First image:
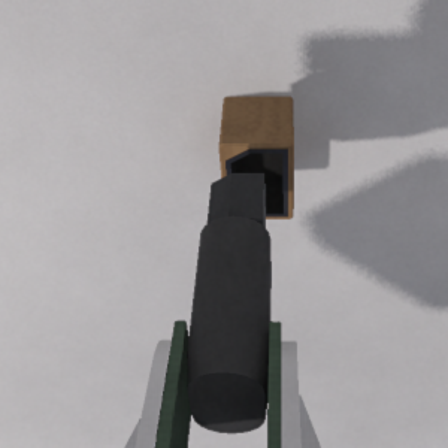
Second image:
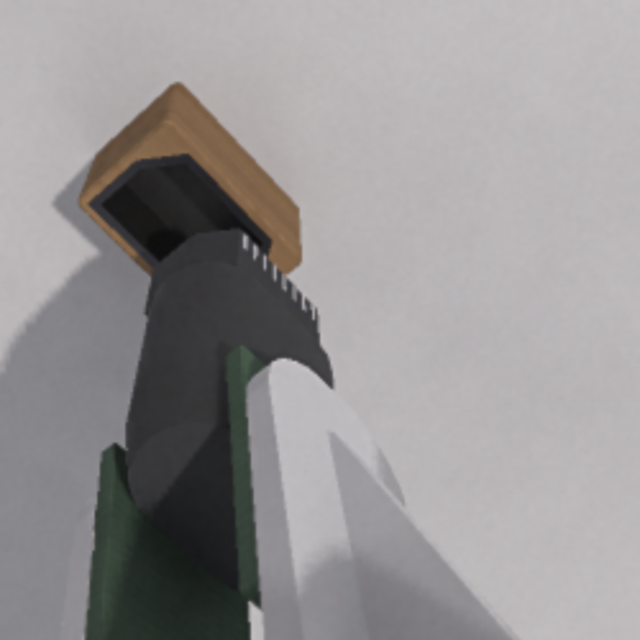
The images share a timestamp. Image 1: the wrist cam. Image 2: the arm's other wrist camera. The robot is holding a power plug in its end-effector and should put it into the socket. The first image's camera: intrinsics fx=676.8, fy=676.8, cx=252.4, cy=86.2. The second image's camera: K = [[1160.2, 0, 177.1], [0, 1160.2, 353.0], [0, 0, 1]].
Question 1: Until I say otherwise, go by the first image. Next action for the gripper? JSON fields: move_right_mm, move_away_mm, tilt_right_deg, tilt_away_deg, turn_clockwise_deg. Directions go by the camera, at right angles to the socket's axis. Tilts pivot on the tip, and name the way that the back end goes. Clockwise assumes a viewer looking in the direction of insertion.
{"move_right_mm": 3.6, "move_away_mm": 6.3, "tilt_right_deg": 0, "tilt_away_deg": 0, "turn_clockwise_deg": 0}

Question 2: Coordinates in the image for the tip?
(239,204)

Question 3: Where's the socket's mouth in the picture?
(257,184)

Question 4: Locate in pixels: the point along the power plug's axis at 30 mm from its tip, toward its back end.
(231,345)

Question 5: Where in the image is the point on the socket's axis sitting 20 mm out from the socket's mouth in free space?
(255,261)

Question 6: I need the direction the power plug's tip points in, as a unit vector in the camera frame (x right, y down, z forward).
[0.03, -0.63, 0.77]

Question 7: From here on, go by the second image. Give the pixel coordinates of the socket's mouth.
(190,232)

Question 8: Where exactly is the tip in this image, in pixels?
(244,296)

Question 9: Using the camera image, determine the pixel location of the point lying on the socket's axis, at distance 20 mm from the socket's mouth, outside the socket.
(178,308)

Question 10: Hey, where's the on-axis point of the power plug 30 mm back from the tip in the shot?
(236,446)

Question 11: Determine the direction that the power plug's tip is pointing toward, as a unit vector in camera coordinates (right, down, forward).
[0.07, -0.49, 0.87]

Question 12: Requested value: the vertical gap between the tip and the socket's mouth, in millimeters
11.4 mm

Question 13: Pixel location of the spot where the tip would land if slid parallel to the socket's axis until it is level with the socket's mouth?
(246,254)

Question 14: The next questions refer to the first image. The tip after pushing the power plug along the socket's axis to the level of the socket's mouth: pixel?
(241,163)

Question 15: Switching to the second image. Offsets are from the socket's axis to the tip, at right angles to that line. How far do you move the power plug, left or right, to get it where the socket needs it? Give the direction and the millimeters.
7.0 mm left

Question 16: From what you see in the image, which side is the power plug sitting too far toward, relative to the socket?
The right
